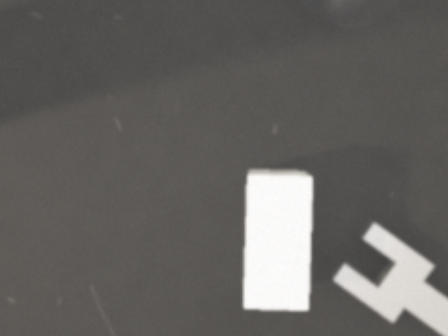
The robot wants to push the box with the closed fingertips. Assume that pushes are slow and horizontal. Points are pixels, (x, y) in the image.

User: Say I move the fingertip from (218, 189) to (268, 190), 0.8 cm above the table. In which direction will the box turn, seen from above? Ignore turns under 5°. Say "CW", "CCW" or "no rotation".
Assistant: CW

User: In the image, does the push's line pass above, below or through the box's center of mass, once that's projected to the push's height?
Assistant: Above it

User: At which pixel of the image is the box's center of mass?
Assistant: (276, 234)

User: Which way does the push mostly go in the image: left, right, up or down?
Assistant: right
